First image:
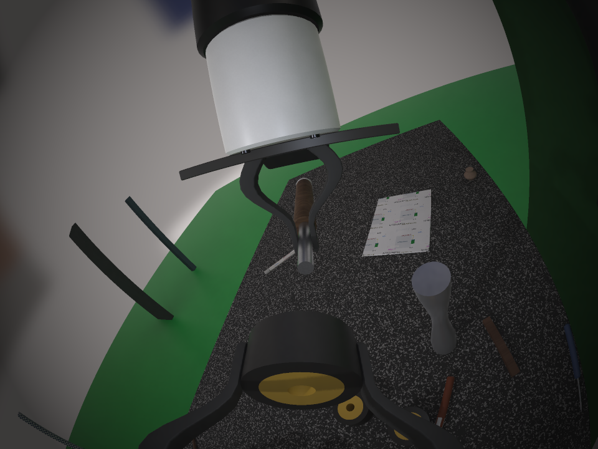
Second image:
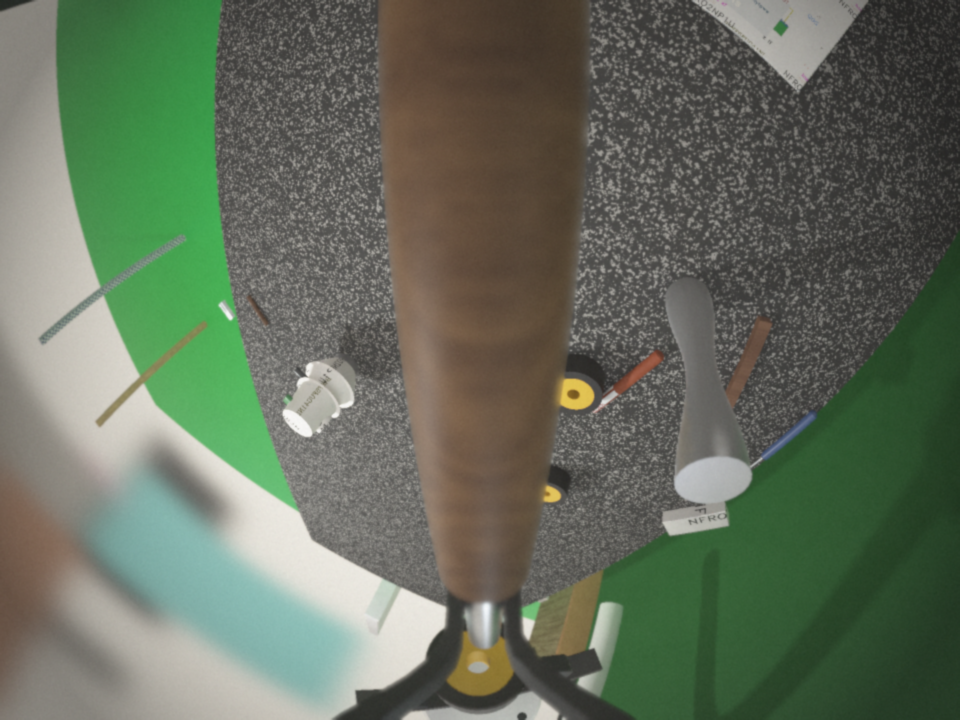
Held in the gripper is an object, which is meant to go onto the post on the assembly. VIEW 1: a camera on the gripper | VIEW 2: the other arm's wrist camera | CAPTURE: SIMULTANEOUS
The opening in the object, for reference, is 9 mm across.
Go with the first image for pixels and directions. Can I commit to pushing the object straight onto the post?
No. Shift the object 0.18 cm to the right and 0.23 cm toward the viewer. Then push it straight on.
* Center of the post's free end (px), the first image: (305, 268)
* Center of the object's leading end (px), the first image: (301, 343)
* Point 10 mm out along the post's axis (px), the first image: (305, 280)
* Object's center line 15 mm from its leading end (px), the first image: (301, 378)
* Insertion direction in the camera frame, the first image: [0.00, -0.44, 0.90]
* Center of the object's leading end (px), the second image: (477, 662)
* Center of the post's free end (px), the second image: (484, 634)
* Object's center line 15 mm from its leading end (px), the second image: (478, 669)
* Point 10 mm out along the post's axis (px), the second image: (484, 643)
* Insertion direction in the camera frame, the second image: [0.00, -0.85, -0.53]
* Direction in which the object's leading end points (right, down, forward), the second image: [0.00, -0.85, -0.53]
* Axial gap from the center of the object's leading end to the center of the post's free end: 4.45 cm
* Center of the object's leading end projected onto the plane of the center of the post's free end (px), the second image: (475, 628)
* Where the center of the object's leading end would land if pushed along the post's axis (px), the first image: (302, 271)
